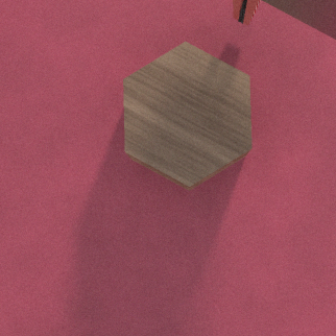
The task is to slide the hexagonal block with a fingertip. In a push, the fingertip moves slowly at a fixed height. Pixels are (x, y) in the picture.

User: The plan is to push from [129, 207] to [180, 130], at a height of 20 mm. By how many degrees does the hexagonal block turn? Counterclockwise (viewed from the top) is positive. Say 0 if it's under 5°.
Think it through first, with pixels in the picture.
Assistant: In the picture, it goes mostly up.
The center of mass is at [187, 119].
The push's line passes through the center of mass.
Pushing up, through the center of mass, slides it with almost no turn.
Answer: 0
